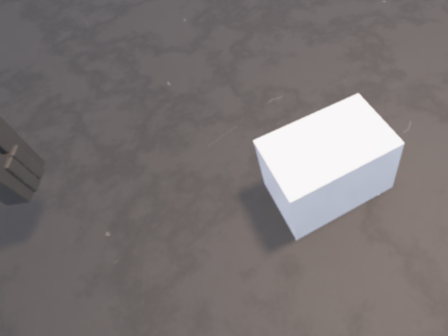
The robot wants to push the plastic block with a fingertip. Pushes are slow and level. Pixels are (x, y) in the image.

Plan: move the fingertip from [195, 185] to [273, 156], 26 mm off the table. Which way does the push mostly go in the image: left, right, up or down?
right

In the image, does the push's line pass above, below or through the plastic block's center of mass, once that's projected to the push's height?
Above it

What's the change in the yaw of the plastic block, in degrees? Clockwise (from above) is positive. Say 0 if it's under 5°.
11
